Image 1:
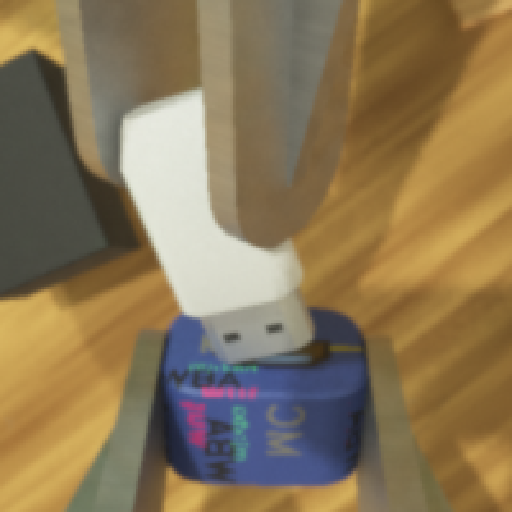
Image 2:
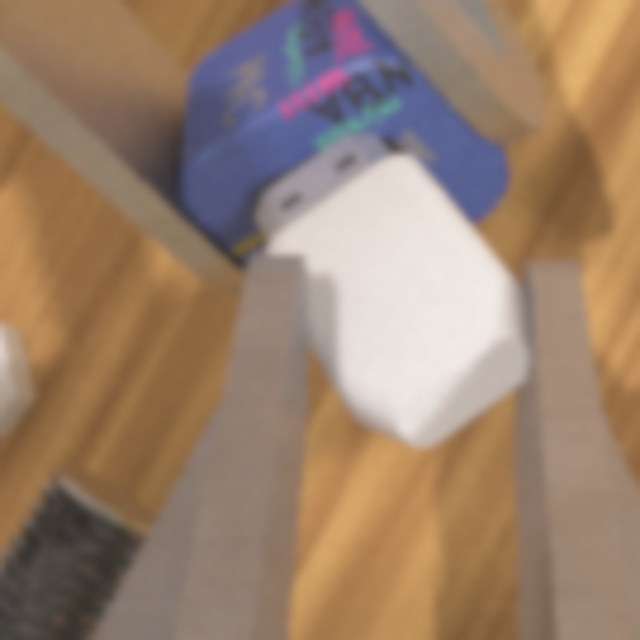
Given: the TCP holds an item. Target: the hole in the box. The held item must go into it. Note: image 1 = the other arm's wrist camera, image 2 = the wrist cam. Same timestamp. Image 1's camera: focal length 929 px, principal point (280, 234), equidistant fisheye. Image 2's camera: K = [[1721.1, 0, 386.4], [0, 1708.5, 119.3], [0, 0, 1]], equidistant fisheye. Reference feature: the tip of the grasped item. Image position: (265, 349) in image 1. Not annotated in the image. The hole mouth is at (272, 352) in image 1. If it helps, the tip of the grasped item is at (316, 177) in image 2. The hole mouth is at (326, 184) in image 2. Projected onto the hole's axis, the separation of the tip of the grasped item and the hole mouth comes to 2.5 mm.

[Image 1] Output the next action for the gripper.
Tilt the item's tail end 20° right, pivoting on its tip. Twist it 8° counterclockwise, as seen from its tail end. Shift the item 1.0 mm right and 3.0 mm away from the camera. Then push it straight in.
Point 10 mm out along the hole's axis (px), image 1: (274, 291)
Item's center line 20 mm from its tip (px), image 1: (215, 224)
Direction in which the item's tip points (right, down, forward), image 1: [0.32, 0.86, 0.40]
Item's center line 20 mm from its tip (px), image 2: (388, 282)
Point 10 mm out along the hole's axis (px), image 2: (329, 253)
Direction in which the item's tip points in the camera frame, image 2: [-0.34, -0.42, 0.84]
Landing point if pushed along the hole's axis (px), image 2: (315, 161)
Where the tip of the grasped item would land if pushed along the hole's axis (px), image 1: (265, 364)

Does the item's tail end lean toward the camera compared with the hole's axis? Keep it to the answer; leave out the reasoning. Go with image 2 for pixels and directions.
Yes

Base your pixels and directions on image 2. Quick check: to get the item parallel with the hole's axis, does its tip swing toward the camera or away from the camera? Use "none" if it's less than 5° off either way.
Toward
